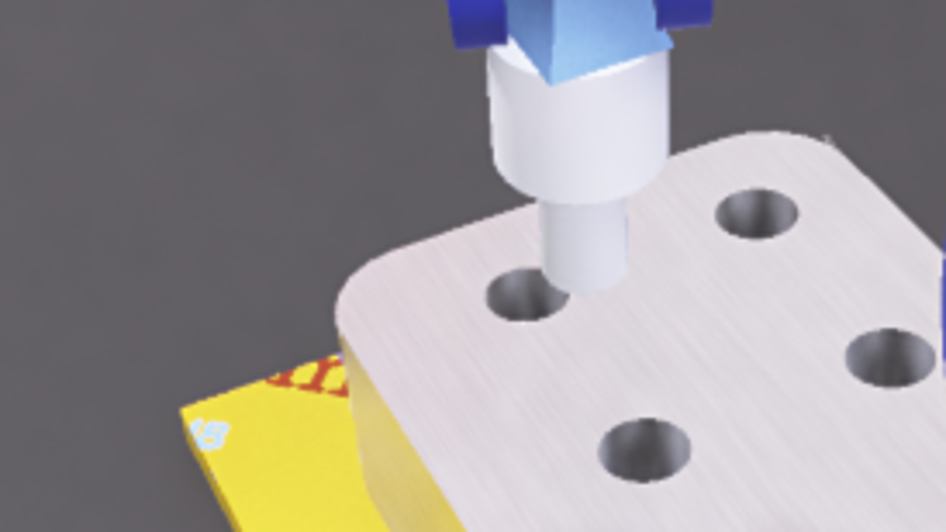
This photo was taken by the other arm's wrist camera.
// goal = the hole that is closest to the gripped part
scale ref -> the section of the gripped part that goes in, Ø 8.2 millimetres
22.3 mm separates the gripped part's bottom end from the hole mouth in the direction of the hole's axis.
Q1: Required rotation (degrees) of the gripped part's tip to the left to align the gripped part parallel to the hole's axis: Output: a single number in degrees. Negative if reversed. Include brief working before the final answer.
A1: Tip at (584, 267)
20 mm back along its center line: (578, 98)
If it were straight, that would be at (570, 91)
The difference has a component of 7.7 px to the right
At about 11.28 px/mm, that's 7.7 / 11.28 = 0.7 mm
Its tail end leans asin(0.7 / 20) = 2° that way, so its tip points to the left
So: -2
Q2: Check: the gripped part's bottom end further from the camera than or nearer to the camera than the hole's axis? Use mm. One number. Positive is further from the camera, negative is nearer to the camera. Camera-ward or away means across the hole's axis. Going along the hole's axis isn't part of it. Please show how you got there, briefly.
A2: Tip at (584, 267), hole at (644, 450)
Gap along the axis ≈ 22.3 mm
Pushed straight in, it lands at (599, 441)
Its miss has a component of 12.0 px further from the camera
Scale that way ≈ 6.89 px/mm
Offset = 12.0 / 6.89 = 1.7 mm
So: 1.7
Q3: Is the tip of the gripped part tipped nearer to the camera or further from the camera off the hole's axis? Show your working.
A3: Tip at (584, 267)
20 mm back along its center line: (578, 98)
If it were straight, that would be at (570, 91)
The difference has a component of 6.8 px nearer to the camera
At about 6.39 px/mm, that's 6.8 / 6.39 = 1.1 mm
Its tail end leans asin(1.1 / 20) = 3° that way, so its tip points further from the camera
So: Further
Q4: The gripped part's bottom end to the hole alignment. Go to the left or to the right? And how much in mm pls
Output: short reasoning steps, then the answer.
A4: Tip at (584, 267), hole at (644, 450)
Gap along the axis ≈ 22.3 mm
Pushed straight in, it lands at (599, 441)
Its miss has a component of 44.7 px to the left
Scale that way ≈ 10.08 px/mm
Offset = 44.7 / 10.08 = 4.4 mm
So: Right, 4.4 mm
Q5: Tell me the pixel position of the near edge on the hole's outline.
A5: (647, 482)
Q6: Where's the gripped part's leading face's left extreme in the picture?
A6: (543, 269)
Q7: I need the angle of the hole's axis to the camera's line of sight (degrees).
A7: 47°
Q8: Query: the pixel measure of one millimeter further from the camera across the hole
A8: 6.9
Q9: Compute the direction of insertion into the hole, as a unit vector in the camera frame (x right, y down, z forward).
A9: [0.09, 0.79, 0.61]
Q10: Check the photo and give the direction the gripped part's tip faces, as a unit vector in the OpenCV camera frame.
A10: [0.06, 0.76, 0.65]
